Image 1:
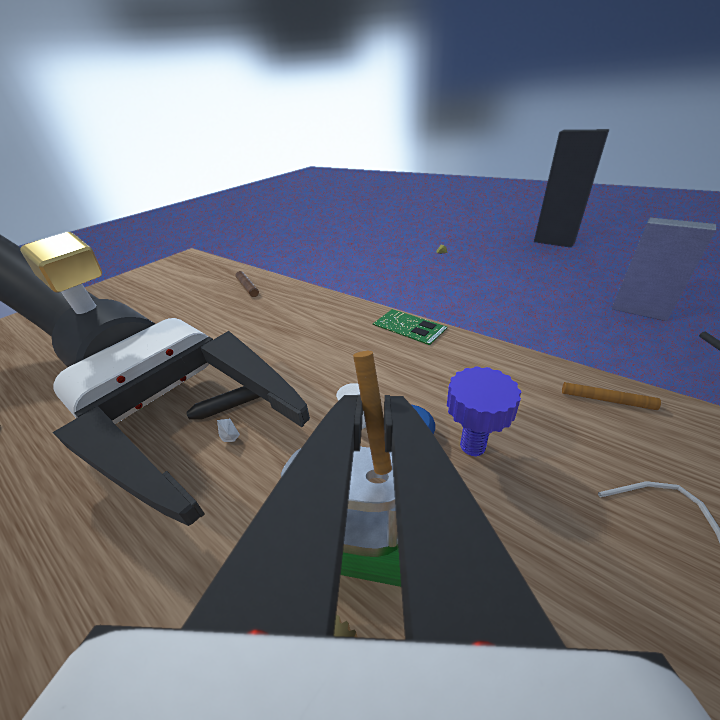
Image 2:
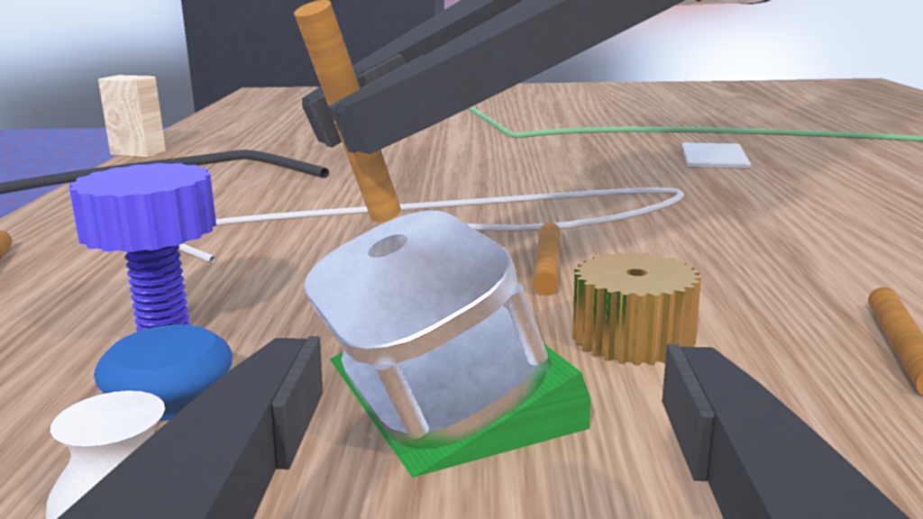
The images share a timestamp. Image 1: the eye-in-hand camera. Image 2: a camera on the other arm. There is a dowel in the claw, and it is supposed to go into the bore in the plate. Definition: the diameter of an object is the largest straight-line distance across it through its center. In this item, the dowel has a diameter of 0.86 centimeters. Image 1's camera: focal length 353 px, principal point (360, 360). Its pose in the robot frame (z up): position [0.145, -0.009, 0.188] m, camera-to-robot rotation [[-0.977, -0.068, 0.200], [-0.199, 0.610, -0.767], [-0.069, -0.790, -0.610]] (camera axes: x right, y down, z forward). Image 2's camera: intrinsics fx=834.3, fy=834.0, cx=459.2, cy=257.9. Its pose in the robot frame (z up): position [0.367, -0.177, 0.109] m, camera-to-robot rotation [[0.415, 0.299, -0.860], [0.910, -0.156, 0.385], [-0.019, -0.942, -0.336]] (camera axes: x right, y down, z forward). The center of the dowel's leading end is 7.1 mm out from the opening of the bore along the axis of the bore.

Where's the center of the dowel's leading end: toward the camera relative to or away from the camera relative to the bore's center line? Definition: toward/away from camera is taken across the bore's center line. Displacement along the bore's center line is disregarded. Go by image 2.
away

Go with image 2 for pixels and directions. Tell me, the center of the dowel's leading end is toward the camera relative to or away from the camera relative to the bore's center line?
away
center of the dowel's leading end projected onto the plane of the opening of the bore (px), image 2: (395, 235)
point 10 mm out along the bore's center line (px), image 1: (377, 458)
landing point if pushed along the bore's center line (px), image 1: (382, 481)

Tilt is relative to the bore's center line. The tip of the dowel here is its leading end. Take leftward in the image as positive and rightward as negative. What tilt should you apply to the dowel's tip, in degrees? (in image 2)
-3°

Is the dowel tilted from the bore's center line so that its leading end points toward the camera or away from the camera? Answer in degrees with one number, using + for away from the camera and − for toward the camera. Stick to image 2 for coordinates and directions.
9

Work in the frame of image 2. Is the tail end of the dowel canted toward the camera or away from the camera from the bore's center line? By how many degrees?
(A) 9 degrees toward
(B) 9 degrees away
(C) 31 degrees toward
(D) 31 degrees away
A
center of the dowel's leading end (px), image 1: (383, 469)
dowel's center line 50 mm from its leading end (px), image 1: (365, 370)
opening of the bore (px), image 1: (377, 476)
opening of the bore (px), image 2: (387, 245)
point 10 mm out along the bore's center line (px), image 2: (373, 213)
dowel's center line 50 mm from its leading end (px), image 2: (323, 38)
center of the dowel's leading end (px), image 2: (385, 213)
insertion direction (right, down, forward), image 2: [0.33, 0.83, 0.45]
